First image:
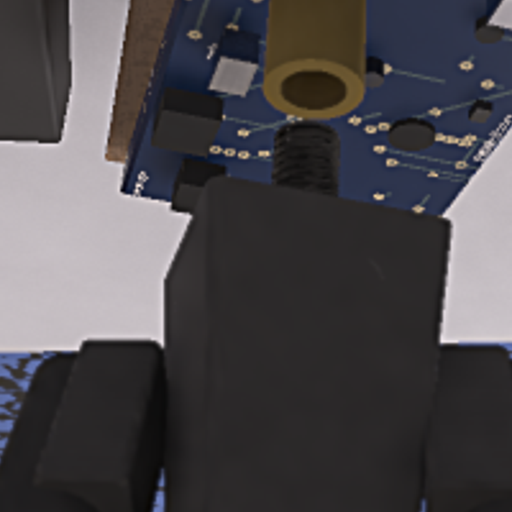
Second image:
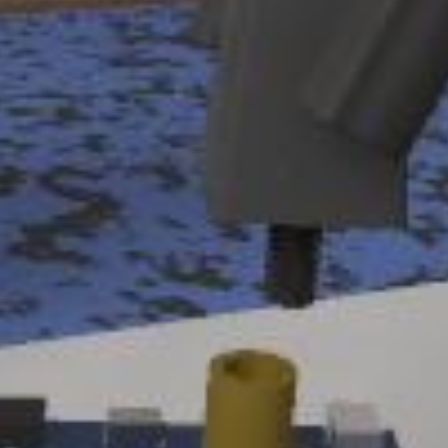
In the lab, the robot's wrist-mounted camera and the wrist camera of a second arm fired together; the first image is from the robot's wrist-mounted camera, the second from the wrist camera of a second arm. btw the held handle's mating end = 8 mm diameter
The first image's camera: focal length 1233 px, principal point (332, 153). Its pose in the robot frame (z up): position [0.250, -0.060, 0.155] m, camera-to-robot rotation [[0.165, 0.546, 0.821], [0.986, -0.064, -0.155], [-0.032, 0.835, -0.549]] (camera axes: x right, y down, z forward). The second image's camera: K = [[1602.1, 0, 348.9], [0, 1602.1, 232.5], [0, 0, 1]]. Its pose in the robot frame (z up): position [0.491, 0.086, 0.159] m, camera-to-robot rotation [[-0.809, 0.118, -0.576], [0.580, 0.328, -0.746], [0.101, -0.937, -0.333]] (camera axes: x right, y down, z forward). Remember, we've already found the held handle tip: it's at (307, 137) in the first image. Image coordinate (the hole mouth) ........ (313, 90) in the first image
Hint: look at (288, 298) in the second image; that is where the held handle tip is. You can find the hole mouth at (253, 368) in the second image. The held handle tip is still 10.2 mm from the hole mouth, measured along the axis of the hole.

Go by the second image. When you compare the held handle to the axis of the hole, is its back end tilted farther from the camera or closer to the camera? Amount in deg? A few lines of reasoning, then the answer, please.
If it were straight, the held handle would be seen about 68° from end-on
It's seen about 68° from end-on
Its back end leans 68 - 68 = 0°
Answer: 0 degrees
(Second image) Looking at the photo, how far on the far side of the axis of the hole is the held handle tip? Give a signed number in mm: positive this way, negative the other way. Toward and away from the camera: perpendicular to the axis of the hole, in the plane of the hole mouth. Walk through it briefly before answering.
The second image: leading end at (288, 298), hole at (253, 368)
The first image: leading end at (307, 137), hole at (313, 90)
Let g be the gap along the axis, d the offset away from the second image's camera, and s the offset to the right in the second image
s ≈ 4.1 mm
In the second image it looks 10.2 mm out along the axis: 0.91 g + 0.42 d = 10.2
In the first image it looks -0.4 mm across the axis (right is positive): -0.92 d + 0.39 s = -0.4
Solving: g = 10.2 mm, d = 2.2 mm
Answer: 2.2
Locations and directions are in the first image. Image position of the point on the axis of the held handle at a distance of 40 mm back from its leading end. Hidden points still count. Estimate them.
(290, 466)
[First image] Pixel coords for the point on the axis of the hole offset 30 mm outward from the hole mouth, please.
(302, 305)
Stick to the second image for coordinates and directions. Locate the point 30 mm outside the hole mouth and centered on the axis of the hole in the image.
(271, 168)
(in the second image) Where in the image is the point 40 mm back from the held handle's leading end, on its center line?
(315, 22)
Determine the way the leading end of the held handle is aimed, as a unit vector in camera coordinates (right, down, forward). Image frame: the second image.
[-0.10, 0.94, 0.33]
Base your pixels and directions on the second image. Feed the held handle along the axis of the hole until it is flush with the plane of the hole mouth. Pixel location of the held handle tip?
(282, 364)
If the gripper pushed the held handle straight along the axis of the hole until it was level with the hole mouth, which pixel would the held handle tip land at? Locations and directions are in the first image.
(311, 68)
